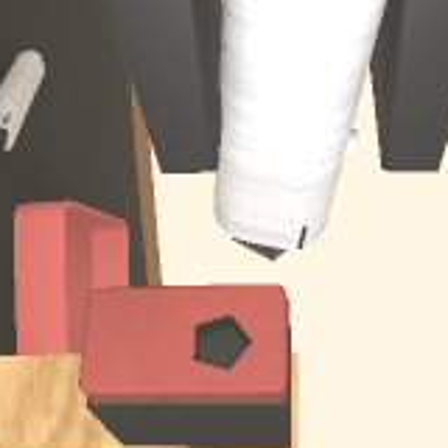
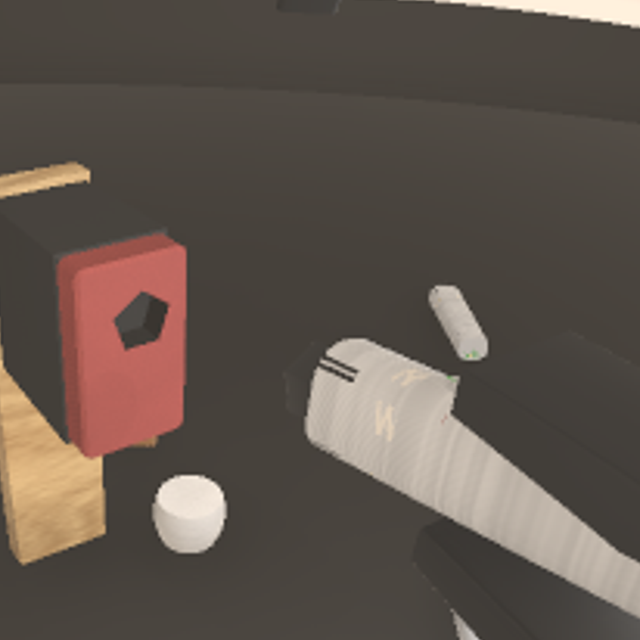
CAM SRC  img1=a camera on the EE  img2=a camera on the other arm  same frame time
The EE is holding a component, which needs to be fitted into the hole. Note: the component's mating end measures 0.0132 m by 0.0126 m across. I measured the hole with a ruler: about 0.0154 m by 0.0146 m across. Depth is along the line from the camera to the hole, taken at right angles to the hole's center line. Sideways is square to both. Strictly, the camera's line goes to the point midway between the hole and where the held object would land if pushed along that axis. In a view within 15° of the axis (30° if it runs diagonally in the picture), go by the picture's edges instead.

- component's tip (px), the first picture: [268, 228]
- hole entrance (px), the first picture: [220, 342]
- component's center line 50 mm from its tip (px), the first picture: [298, 36]
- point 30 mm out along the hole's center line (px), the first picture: [205, 289]
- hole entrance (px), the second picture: [142, 321]
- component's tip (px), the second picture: [308, 376]
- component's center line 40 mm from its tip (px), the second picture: [497, 469]
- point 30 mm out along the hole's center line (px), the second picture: [215, 380]
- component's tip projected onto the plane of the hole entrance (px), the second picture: [145, 264]
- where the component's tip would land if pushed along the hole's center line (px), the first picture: [278, 345]
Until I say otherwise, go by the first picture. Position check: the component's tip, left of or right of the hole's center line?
right
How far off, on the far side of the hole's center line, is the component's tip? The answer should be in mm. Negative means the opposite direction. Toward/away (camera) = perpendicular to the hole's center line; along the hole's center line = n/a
-3.6
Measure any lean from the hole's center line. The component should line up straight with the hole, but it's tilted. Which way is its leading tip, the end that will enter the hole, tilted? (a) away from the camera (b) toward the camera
a
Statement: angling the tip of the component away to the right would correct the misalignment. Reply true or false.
true
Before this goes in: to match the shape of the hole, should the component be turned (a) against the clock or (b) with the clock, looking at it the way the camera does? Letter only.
a
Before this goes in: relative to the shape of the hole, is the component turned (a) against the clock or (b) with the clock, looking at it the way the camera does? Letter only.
b
